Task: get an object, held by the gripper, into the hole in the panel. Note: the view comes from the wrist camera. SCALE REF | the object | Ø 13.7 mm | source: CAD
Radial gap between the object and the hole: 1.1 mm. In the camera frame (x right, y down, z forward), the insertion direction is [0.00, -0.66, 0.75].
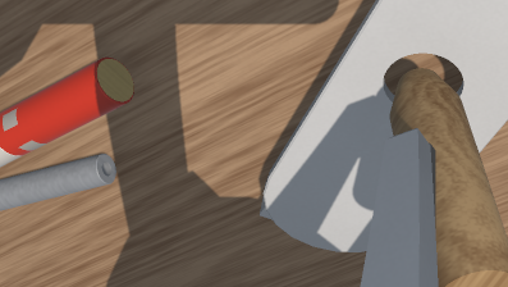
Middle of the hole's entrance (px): [423, 84]
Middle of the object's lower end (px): [419, 85]
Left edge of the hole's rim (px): [383, 83]
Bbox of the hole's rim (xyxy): [383, 53, 463, 113]
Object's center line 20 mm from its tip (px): [438, 156]
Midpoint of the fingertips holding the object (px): [440, 180]
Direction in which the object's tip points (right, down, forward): [-0.19, -0.60, 0.78]
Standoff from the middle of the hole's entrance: 2.8 mm
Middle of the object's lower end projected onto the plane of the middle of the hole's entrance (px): [419, 76]
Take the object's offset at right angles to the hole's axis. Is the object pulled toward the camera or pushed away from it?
pulled
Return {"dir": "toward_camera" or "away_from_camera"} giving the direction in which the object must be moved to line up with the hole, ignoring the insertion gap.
{"dir": "away_from_camera"}
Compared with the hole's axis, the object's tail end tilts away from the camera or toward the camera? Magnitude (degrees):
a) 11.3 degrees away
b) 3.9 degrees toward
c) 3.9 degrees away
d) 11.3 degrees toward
b
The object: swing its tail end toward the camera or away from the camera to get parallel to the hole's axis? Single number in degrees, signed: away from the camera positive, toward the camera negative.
3.9
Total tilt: 11.5 degrees
